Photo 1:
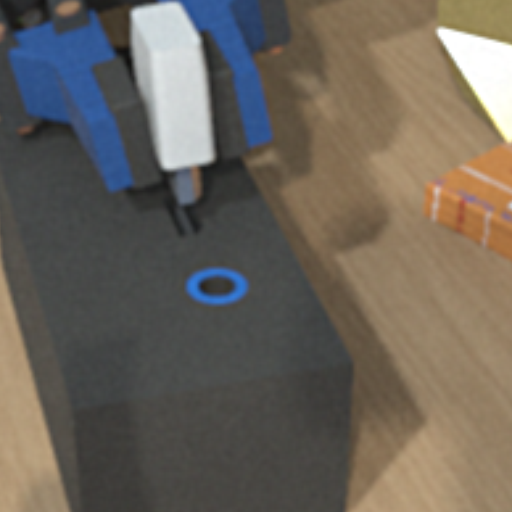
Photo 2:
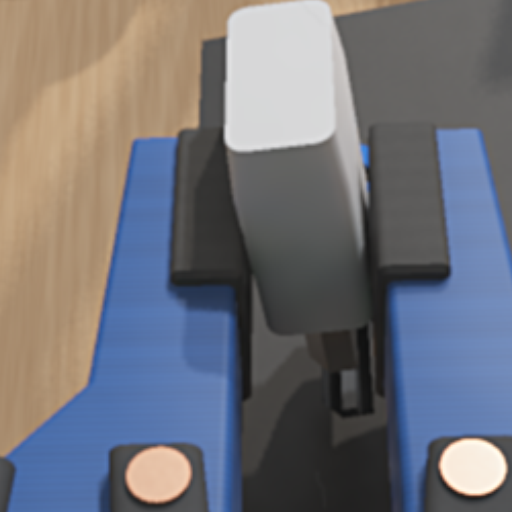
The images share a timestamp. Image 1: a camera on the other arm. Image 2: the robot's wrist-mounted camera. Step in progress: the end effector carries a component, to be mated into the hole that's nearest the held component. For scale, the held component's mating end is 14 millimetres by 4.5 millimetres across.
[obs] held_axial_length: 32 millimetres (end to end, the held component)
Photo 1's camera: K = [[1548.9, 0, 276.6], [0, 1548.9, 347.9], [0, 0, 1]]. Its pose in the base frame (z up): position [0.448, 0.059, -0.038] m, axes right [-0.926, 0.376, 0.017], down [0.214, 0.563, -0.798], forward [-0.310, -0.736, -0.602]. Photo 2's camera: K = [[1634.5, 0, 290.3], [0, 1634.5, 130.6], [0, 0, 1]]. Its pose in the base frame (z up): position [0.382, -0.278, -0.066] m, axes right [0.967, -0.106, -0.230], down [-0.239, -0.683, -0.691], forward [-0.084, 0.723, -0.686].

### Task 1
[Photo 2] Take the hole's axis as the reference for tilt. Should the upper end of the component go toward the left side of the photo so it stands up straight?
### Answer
Yes
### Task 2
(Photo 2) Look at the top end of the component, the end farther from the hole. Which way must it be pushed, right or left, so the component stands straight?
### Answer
Left
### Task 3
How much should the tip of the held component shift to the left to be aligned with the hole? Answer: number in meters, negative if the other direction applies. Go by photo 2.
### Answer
+0.0001
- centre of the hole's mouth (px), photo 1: (183, 214)
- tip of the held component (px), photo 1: (182, 184)
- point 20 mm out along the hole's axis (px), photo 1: (181, 120)
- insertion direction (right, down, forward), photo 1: [-0.02, 0.80, 0.60]
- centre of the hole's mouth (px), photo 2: (346, 357)
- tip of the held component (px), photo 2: (332, 315)
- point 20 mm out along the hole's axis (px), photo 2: (300, 226)
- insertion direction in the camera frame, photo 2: [0.23, 0.69, 0.69]
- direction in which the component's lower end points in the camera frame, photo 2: [0.15, 0.70, 0.69]
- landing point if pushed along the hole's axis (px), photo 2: (346, 356)
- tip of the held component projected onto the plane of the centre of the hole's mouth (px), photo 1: (183, 214)
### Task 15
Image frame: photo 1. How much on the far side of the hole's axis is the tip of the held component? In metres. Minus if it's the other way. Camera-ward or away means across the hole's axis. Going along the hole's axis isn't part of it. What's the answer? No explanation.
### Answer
0.0000
